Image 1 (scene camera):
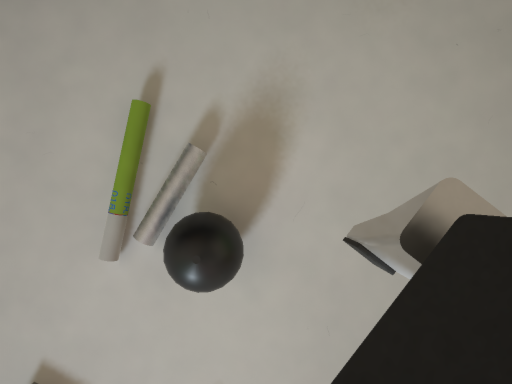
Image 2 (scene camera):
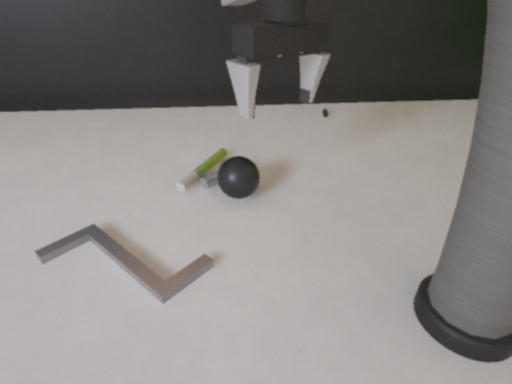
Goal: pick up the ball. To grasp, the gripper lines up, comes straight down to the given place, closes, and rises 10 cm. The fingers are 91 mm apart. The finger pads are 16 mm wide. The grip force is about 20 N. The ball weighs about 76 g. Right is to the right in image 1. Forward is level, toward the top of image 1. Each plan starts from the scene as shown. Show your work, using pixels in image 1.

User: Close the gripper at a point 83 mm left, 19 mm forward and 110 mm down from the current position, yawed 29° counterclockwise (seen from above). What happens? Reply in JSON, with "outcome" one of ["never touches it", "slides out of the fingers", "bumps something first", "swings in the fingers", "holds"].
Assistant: Open fingertips: (157, 303) and (177, 189)
Their height above the table: 33 mm
Way in: clear.
The fingers overlap it by 21 mm from their tips.
They meet a corner or a slope.
That's too steep for friction to hold.
Answer: {"outcome": "slides out of the fingers"}

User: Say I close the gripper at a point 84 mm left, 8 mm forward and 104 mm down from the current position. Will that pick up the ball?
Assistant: Open fingertips: (127, 309) and (200, 216)
Their height above the table: 38 mm
Way in: a finger hits the ball at (205, 223).
Answer: No
